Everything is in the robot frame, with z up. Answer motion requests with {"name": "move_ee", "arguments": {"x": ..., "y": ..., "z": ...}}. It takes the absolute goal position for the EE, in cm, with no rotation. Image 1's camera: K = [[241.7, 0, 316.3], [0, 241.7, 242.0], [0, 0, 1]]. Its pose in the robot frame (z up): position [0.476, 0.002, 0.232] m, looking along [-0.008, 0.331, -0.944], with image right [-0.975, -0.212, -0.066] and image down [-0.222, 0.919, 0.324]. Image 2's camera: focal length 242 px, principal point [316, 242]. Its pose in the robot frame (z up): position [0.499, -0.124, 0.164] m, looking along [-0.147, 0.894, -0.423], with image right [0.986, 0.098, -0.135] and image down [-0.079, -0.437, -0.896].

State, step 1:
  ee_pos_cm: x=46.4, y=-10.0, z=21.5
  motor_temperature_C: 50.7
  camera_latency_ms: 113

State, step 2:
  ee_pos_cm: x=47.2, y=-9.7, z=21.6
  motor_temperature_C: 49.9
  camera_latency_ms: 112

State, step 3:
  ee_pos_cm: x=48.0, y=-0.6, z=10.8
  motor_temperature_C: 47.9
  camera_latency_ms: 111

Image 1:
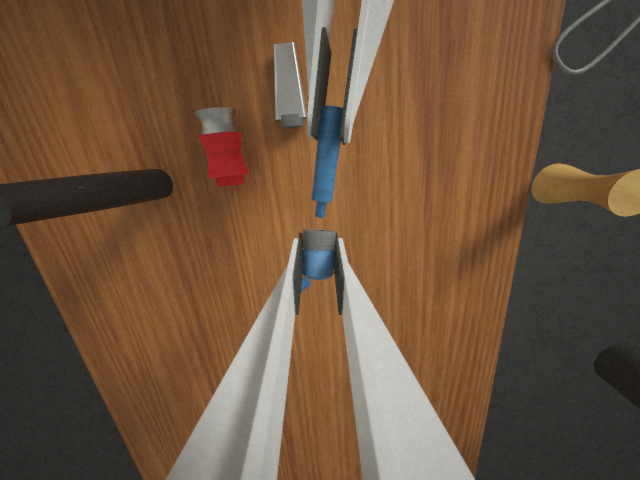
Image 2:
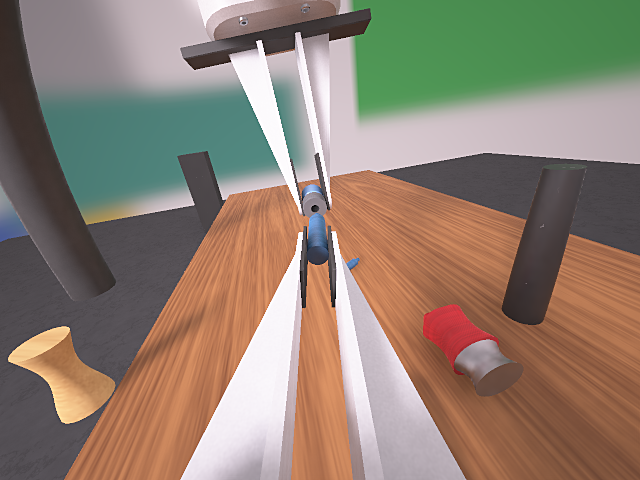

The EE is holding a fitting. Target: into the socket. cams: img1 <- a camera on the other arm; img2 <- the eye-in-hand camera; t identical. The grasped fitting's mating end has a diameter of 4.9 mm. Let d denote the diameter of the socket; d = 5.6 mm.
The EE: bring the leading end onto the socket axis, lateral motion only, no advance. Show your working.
Now at x=48.0, y=-0.6, z=10.8
Move by x=0.0, y=-0.1, z=0.2
x: 48.0 + 0.0 = 48.0
y: -0.6 - 0.1 = -0.7
z: 10.8 + 0.2 = 11.0
Answer: {"name": "move_ee", "arguments": {"x": 48.0, "y": -0.7, "z": 11.0}}
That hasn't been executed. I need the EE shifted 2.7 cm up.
{"name": "move_ee", "arguments": {"x": 48.0, "y": -0.6, "z": 13.5}}
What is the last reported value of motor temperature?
47.9 C
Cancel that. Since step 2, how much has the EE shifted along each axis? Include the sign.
x=0.8, y=9.1, z=-10.8
